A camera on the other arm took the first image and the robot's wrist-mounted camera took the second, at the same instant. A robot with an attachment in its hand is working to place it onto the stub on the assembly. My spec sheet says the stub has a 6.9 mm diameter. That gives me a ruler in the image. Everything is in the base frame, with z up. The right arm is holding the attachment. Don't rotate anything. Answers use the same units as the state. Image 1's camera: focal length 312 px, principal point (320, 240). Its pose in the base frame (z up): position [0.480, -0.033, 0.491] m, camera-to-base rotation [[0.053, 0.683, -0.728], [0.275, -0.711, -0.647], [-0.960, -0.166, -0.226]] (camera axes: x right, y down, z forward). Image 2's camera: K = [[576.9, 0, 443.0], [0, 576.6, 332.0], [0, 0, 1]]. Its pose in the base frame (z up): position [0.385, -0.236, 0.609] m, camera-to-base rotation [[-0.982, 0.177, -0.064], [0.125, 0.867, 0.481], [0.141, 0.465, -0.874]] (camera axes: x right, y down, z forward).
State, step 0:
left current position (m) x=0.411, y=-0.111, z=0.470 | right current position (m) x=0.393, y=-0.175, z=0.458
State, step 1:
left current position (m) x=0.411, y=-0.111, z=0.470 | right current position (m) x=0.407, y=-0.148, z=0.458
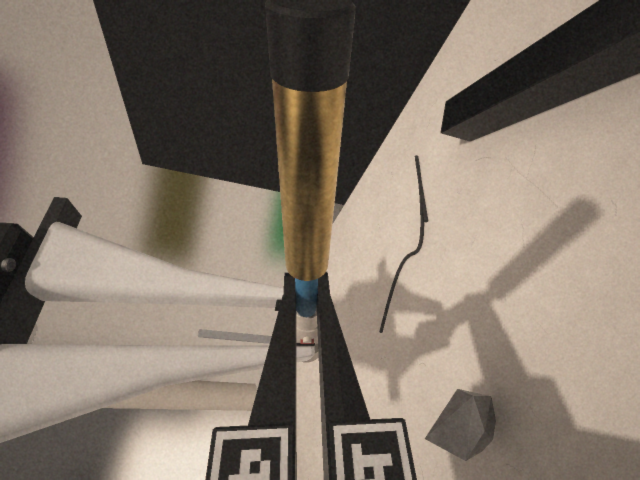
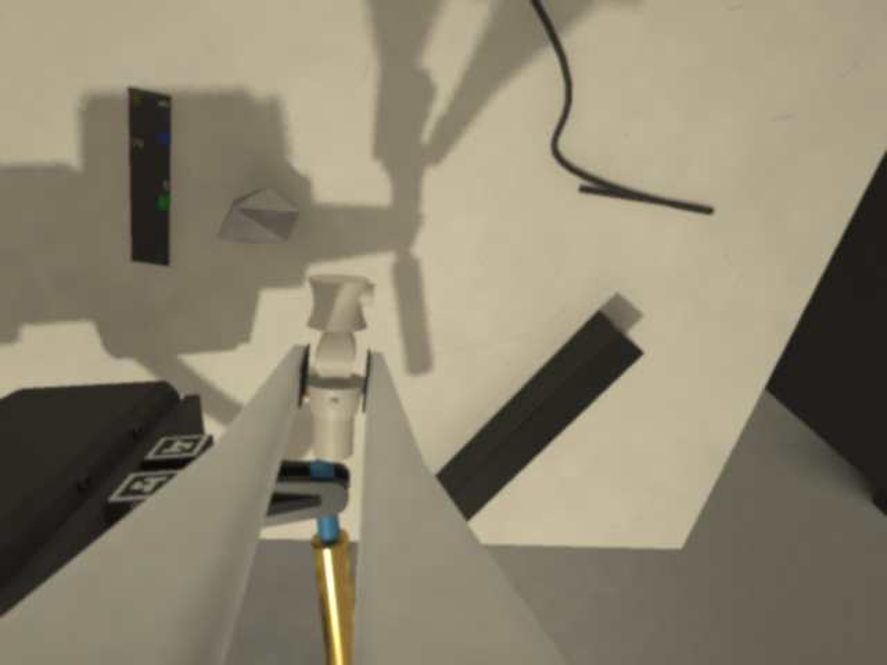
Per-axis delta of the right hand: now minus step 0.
x=0.014, y=0.027, z=0.000

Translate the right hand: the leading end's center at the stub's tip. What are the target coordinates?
x=0.411, y=-0.147, z=0.459

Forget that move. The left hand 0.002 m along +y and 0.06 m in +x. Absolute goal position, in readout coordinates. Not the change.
x=0.471, y=-0.109, z=0.470
